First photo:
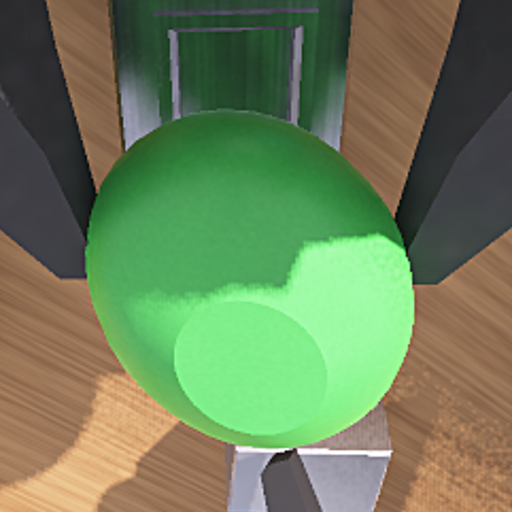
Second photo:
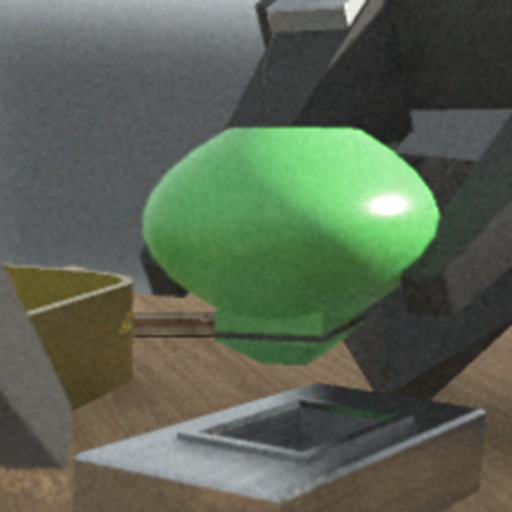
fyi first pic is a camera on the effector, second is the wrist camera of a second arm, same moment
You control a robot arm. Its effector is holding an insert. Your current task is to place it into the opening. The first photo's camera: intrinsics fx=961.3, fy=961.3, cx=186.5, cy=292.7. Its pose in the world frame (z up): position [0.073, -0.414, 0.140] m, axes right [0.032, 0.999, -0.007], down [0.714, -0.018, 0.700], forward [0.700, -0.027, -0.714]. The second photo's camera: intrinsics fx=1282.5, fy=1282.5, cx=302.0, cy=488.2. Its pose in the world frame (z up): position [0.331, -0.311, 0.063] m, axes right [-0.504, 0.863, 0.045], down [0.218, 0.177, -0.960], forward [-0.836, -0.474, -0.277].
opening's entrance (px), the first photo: (235, 119)
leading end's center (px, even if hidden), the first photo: (252, 202)
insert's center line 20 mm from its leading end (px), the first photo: (251, 296)
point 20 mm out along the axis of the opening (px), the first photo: (239, 202)
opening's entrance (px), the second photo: (300, 423)
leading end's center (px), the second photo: (293, 358)
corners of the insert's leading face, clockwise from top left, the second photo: (261, 363), (283, 352), (324, 354), (305, 365)
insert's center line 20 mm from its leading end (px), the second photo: (294, 224)
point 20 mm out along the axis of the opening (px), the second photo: (306, 298)
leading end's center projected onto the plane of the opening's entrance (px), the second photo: (290, 433)
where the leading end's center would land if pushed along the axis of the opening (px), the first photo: (249, 155)
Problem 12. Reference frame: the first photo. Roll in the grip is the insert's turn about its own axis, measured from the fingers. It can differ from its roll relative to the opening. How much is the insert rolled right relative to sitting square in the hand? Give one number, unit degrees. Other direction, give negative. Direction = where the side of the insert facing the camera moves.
-15
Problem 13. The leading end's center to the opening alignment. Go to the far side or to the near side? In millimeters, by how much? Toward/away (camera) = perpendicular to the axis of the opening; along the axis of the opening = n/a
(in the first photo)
7 mm to the near side
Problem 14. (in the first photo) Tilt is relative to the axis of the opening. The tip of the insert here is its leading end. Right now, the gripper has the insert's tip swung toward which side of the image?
Right
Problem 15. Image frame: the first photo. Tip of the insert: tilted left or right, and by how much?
Right by 3°
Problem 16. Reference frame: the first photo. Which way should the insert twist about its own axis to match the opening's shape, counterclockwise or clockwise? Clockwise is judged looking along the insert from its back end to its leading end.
clockwise
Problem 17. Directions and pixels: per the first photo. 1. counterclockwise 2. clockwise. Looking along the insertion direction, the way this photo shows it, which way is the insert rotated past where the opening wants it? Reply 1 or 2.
1
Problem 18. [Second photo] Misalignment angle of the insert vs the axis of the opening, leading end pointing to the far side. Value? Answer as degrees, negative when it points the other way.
-2
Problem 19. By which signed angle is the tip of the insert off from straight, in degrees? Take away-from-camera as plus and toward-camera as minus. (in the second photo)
-2°
